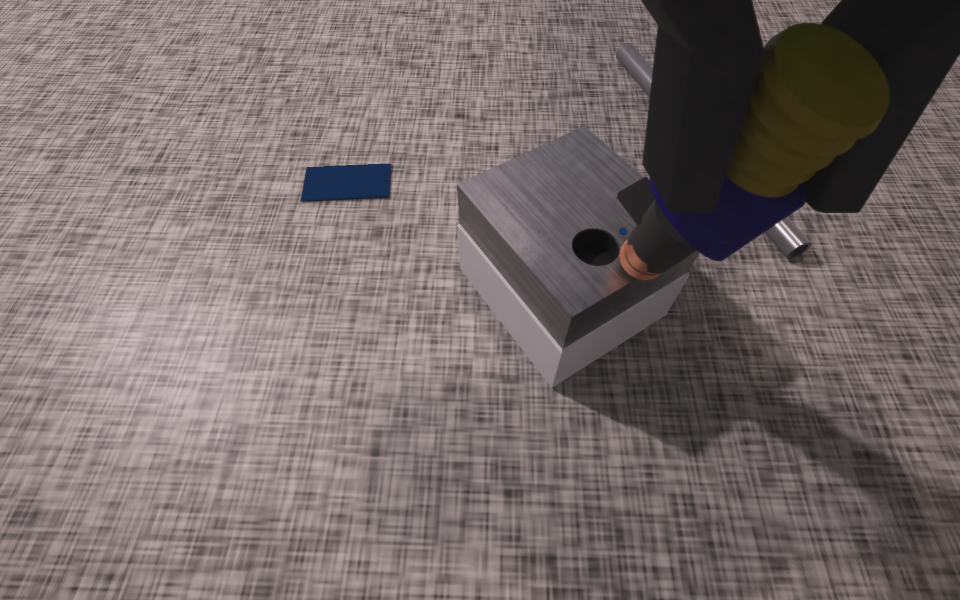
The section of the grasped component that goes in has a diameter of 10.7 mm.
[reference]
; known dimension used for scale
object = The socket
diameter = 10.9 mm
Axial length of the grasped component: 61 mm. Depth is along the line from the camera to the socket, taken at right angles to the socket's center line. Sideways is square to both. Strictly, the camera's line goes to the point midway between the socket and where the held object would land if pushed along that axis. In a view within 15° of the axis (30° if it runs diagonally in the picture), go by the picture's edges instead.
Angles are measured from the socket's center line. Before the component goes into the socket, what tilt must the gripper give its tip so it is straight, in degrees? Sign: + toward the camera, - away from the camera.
+14°
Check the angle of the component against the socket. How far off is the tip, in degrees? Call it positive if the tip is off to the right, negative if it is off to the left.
-10°
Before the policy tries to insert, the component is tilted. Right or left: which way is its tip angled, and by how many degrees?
Left, 10 degrees
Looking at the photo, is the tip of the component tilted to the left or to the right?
To the left.
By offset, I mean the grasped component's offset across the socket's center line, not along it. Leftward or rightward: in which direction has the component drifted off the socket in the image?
Rightward
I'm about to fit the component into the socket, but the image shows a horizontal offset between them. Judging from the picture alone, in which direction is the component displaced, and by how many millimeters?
Right, 11 mm.
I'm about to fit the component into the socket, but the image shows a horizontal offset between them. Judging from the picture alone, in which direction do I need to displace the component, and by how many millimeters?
Left, 11 mm.
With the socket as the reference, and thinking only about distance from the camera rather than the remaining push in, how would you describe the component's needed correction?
Further from the camera
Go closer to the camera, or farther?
Farther.
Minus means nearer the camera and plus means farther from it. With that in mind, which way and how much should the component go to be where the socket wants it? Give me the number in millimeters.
+1 mm
